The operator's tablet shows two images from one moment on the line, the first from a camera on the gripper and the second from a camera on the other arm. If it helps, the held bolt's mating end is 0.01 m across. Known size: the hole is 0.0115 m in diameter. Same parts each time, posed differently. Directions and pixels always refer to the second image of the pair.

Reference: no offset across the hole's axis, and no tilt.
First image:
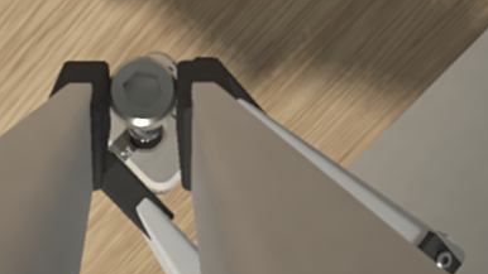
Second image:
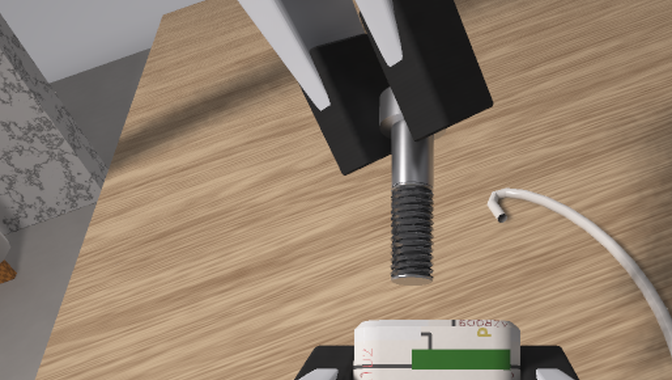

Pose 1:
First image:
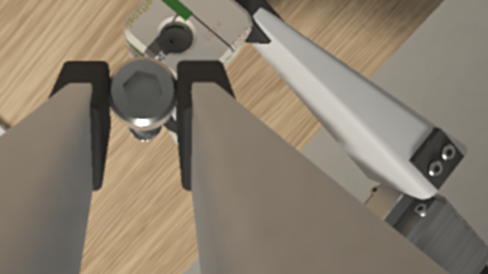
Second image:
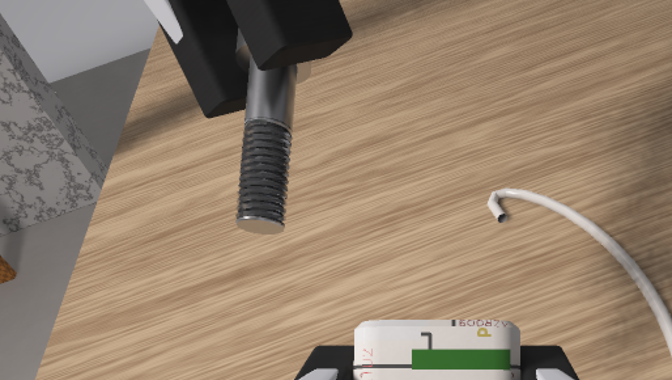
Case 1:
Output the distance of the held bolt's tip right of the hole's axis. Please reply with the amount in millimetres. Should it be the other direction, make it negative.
-32.2
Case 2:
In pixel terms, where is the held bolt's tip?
[260, 227]

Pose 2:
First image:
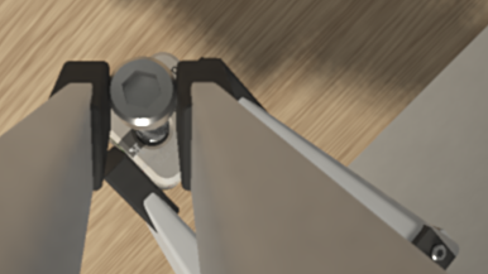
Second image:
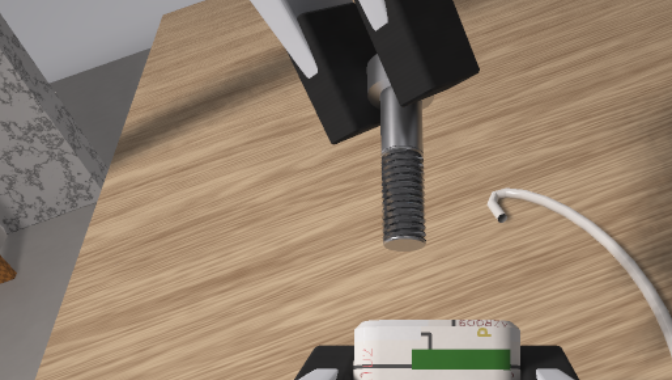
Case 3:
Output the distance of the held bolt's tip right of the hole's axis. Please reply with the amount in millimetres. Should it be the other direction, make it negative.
-1.7
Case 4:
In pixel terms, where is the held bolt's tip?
[404, 245]

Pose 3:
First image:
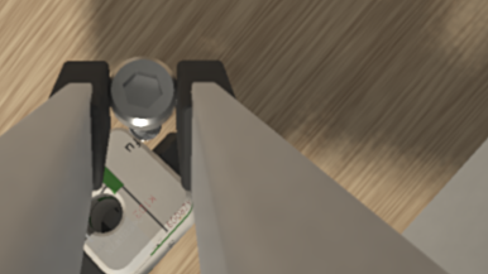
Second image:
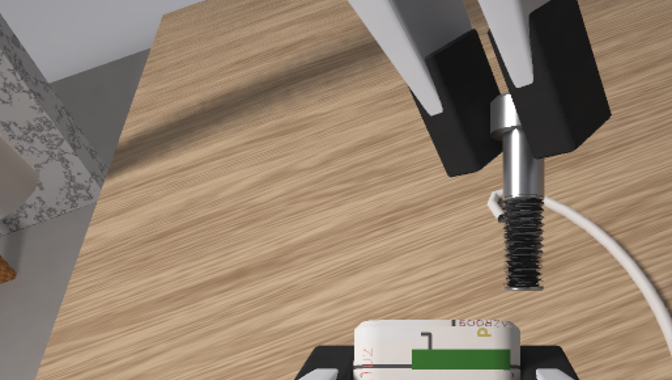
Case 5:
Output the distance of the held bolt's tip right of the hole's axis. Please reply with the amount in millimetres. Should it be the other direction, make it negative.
25.6
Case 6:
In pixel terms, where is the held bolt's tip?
[523, 290]
